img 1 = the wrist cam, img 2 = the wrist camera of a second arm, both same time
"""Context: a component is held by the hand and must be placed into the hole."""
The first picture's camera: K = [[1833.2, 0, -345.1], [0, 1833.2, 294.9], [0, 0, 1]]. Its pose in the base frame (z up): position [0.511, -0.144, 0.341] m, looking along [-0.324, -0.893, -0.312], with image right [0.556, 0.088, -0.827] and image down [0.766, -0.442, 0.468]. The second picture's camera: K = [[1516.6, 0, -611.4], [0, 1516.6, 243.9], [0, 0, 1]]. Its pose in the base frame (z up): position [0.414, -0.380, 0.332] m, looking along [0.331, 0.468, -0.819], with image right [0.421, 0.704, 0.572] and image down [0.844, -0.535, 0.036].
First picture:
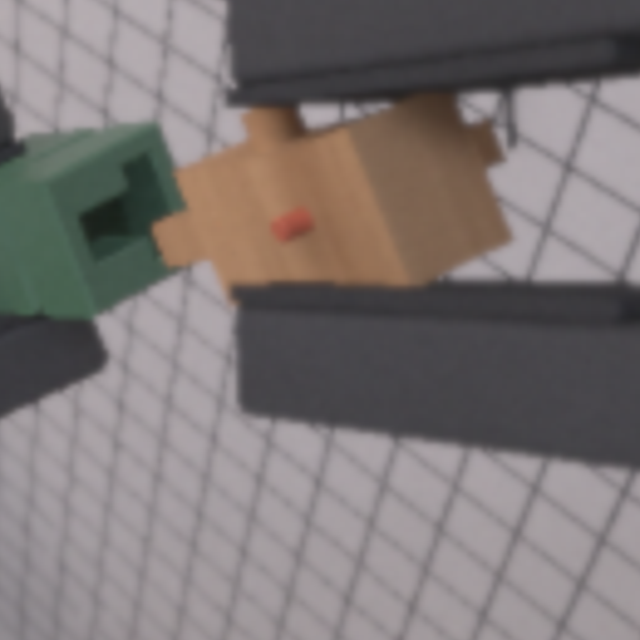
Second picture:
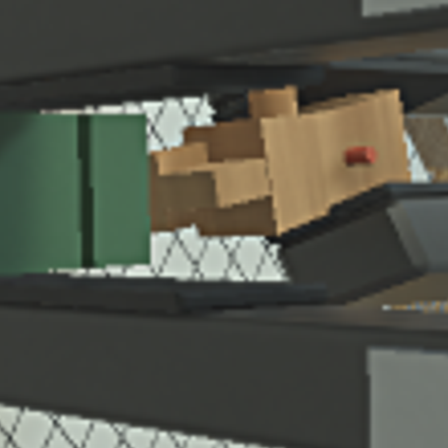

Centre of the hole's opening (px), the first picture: x=128, y=219
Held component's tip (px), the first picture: x=198, y=228
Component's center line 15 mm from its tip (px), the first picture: x=304, y=208
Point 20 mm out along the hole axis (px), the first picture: x=283, y=215
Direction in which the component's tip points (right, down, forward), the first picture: [-0.20, 0.06, 0.98]
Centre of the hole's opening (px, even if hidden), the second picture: x=83, y=192
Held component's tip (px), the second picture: x=179, y=191
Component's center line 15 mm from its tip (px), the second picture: x=279, y=168
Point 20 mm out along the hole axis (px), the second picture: x=211, y=188
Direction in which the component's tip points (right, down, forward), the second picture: [-0.87, 0.16, -0.46]
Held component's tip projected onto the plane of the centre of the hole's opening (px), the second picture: x=101, y=193
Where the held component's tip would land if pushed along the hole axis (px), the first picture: x=113, y=229

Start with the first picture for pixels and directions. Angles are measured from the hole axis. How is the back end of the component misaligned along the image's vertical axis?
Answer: Tilted up

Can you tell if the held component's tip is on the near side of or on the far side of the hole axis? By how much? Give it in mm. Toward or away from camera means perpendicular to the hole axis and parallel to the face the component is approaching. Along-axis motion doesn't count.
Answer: Near side, 1.5 mm

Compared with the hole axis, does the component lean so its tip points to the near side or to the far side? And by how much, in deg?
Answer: Far side, 7 deg

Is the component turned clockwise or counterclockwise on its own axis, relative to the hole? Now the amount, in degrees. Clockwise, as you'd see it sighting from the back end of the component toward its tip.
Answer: Clockwise, 3 deg
